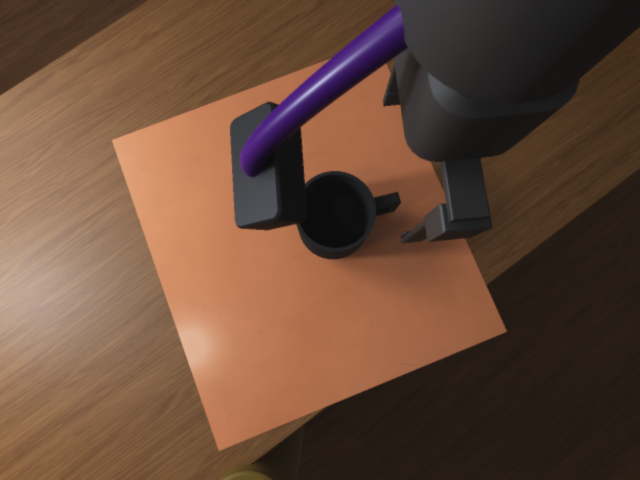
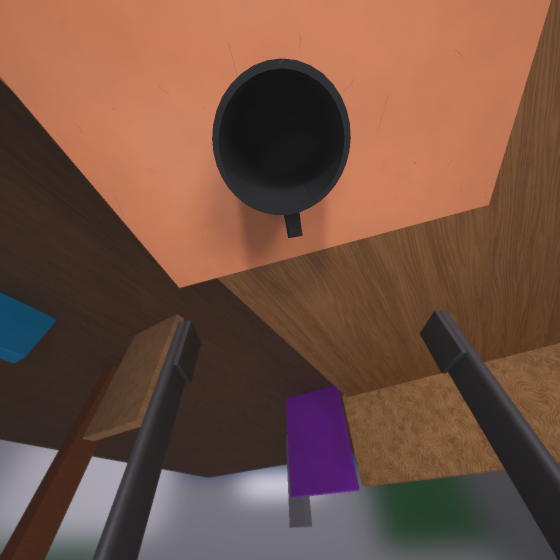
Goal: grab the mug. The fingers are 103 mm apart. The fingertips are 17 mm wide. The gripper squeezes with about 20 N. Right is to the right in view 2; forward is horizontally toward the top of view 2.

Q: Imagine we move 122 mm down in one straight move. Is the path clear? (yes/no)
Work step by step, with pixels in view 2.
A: Path of the gripper's tip: (311, 326) to (292, 207)
Height above the table: 166 mm to 43 mm
Nothing is in the way.
Answer: yes
